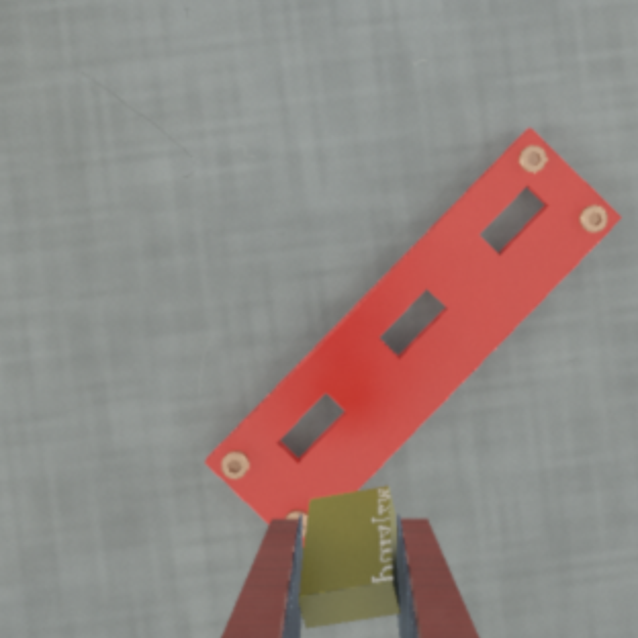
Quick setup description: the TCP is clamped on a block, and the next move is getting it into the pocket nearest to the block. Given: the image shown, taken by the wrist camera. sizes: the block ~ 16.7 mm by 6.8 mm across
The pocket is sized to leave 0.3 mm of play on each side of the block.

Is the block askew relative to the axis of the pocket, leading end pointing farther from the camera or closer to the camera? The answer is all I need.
closer
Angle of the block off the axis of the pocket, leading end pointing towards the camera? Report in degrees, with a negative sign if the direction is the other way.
11
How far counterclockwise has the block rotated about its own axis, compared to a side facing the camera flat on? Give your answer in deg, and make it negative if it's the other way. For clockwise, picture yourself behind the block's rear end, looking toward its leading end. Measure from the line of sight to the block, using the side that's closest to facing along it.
15
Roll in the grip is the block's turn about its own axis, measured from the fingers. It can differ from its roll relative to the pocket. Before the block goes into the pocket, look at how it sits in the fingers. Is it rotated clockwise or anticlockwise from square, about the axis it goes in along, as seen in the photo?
It's rotated anticlockwise from square.
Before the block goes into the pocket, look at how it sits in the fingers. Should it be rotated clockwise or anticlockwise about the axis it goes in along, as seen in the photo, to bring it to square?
It should be rotated clockwise.
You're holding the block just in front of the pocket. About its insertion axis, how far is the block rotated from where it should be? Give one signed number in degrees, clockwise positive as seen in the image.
+33°
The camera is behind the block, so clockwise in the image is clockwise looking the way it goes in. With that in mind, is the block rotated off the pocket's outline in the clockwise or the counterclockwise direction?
It's rotated off in the clockwise direction.
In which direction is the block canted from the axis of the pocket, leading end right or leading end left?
right
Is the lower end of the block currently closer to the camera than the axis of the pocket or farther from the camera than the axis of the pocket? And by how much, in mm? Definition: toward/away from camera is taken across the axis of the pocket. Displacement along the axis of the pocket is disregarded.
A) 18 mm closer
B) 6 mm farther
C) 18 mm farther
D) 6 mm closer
B
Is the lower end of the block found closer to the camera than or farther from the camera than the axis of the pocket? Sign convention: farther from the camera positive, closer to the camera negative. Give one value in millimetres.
6
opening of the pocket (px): (311, 428)
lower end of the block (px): (352, 506)
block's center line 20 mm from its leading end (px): (349, 587)
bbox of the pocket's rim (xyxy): [276, 392, 347, 463]
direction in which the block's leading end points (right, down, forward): [0.04, -0.19, 0.98]
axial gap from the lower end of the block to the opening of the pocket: 24 mm
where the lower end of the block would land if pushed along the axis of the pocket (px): (350, 453)
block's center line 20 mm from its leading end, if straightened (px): (355, 567)
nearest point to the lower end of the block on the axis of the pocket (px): (307, 476)
